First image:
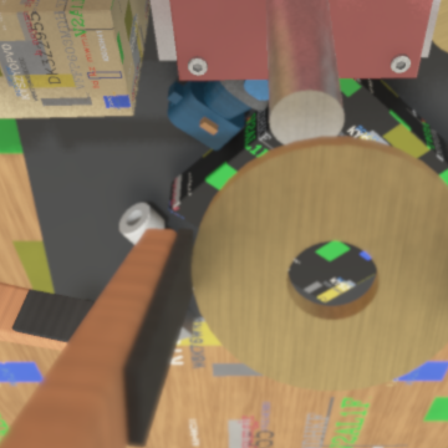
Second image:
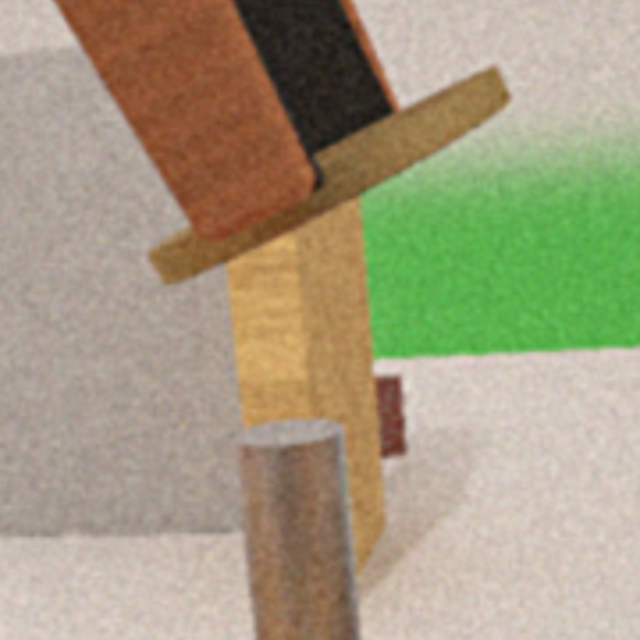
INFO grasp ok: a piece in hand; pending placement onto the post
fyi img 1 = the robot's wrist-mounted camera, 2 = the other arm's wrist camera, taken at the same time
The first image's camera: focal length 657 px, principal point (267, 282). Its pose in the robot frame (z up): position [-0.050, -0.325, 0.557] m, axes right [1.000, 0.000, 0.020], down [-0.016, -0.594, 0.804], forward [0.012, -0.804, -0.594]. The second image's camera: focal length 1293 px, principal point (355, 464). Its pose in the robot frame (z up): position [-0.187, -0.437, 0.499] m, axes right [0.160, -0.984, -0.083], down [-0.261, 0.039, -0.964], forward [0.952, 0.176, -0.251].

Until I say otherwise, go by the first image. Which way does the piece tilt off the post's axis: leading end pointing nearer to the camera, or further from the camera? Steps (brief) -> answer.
If it were straight, the piece would be seen about 53° from end-on
It's seen about 30° from end-on
Its tail end leans 53 - 30 = 23° nearer to the camera, so its leading end points further from the camera
Answer: Further
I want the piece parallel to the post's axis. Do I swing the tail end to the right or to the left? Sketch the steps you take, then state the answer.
Leading end at (332, 268)
10 mm back along its center line: (333, 302)
If it were straight, that would be at (337, 320)
The difference has a component of 2.5 px to the left
At about 6.61 px/mm, that's 2.5 / 6.61 = 0.4 mm
Its tail end leans asin(0.4 / 10) = 2° that way, so its leading end points to the right
Answer: Right
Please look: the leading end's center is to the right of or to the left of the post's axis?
Right
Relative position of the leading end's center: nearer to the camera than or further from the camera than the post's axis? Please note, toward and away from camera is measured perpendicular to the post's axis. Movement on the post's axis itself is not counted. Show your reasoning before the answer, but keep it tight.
The first image: leading end at (332, 268), post at (306, 121)
The second image: leading end at (335, 192), post at (287, 432)
Let g be the gap along the axis, d the offset away from the first image's camera, and s the offset to the right in the first image
s ≈ 2.0 mm
In the first image it looks 23.7 mm out along the axis: 0.64 g + 0.77 d - 0.01 s = 23.7
In the second image it looks 26.9 mm out along the axis: 0.98 g - 0.02 d + 0.22 s = 26.9
Solving: g = 27.2 mm, d = 8.2 mm
Answer: Further
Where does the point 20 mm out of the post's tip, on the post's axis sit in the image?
(313, 203)
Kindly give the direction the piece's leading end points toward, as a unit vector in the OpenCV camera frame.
[0.07, -0.52, 0.85]
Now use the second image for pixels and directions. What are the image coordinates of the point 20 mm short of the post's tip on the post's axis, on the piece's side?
(271, 263)
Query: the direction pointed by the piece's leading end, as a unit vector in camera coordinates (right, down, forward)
[0.46, 0.85, 0.25]
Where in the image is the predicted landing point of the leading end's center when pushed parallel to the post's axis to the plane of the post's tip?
(355, 423)
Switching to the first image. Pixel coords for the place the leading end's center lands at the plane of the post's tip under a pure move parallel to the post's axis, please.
(320, 153)
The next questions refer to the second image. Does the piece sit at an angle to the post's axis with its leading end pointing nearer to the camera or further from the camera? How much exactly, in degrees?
0°
